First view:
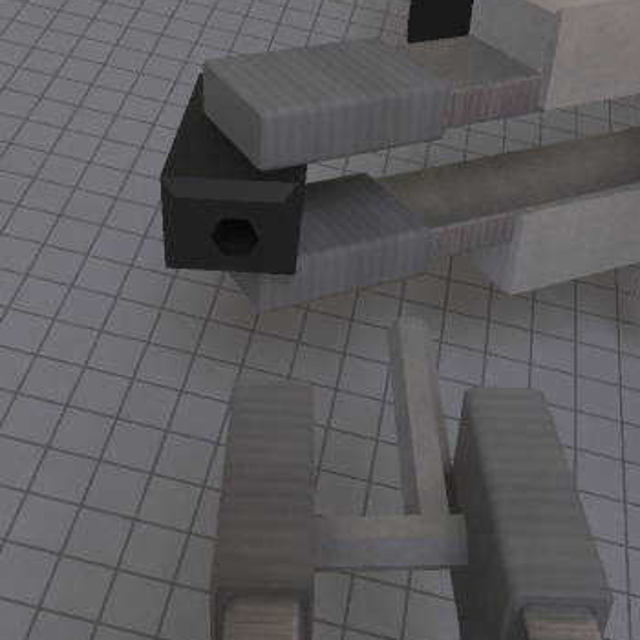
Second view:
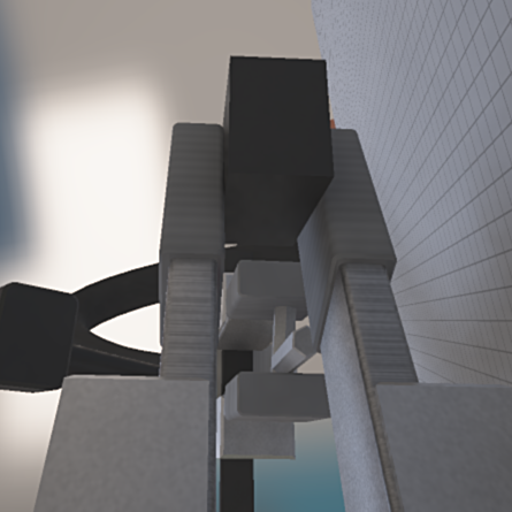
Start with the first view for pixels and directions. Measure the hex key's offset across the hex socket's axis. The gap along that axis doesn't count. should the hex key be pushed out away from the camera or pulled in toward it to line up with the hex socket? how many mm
pulled in toward the camera, 10.7 mm
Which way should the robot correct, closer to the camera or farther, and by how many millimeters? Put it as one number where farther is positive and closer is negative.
-10.7 mm
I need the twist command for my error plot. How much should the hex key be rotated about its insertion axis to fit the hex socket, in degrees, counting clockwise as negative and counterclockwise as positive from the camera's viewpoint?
-5°
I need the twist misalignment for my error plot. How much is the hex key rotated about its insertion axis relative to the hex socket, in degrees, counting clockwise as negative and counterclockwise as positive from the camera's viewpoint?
5°
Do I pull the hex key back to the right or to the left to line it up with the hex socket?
left
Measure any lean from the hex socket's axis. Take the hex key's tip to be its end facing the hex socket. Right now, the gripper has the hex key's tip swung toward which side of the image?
Left
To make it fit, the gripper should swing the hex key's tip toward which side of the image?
Right
